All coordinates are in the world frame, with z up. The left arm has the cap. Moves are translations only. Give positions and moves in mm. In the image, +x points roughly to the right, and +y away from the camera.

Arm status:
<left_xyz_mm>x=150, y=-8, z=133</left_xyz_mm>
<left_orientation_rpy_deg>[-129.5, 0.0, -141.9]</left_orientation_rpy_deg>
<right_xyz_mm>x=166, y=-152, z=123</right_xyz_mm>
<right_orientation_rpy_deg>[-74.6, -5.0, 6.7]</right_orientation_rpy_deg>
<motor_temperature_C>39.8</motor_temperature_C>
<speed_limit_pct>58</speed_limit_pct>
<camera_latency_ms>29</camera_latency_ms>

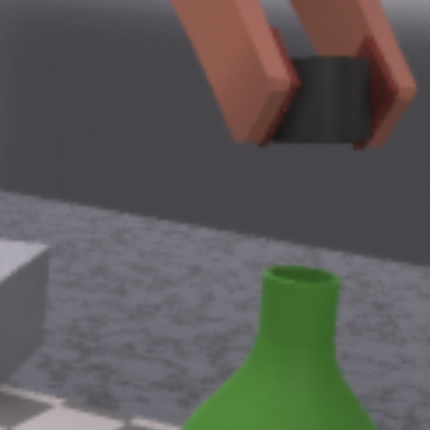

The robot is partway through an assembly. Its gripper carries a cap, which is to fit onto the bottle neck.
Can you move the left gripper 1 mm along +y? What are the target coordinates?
x=150, y=-7, z=133
